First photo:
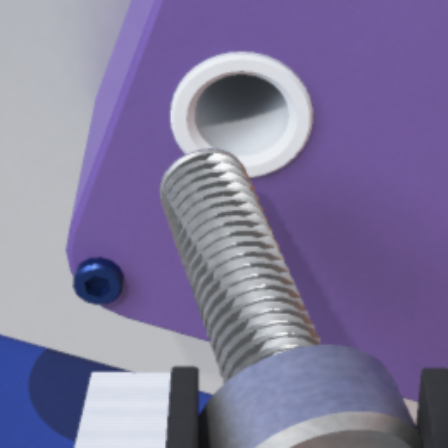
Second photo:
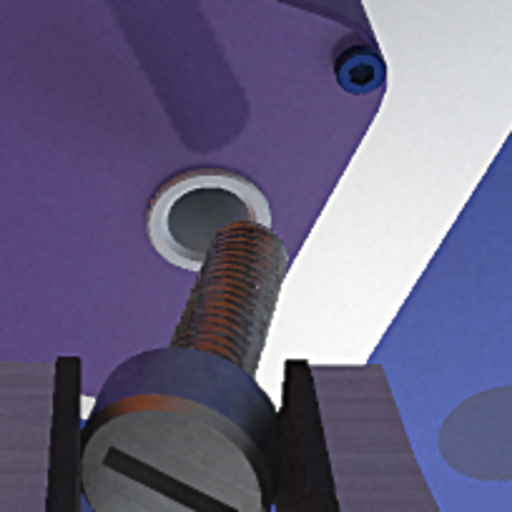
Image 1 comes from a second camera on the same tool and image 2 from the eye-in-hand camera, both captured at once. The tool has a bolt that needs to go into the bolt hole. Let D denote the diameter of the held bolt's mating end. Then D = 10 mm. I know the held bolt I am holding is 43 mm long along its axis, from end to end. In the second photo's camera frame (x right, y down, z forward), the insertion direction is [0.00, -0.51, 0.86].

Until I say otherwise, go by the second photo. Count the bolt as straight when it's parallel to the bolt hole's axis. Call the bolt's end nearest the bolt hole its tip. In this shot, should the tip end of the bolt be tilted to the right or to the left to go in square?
It should be tilted to the left.

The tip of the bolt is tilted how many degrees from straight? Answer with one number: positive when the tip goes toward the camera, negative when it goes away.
-9°

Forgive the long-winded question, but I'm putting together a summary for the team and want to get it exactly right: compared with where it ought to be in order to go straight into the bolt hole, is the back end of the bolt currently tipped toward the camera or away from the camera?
Toward

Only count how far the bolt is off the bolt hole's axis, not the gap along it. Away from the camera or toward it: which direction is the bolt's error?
Toward the camera.

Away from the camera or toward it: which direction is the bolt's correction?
Away from the camera.

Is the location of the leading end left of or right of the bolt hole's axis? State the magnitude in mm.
Right, 4.6 mm

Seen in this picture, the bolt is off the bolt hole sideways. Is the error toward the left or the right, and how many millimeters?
Toward the right, 4.6 mm

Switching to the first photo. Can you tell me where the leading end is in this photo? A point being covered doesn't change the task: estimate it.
[202, 182]

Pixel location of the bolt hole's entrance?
[241, 119]

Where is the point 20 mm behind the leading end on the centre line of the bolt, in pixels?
[251, 309]

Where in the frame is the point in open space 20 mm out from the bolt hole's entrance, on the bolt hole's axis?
[241, 219]

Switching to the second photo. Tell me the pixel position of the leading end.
[249, 254]

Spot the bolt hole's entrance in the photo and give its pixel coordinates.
[208, 224]

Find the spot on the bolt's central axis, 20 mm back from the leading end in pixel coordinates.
[217, 346]

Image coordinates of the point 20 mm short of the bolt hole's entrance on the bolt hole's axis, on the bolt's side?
[219, 326]

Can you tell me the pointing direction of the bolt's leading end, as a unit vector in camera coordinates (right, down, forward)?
[0.26, -0.38, 0.88]

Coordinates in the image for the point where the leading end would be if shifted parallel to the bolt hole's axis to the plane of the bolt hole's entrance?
[242, 209]

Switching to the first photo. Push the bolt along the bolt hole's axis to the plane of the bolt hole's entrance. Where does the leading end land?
[204, 137]
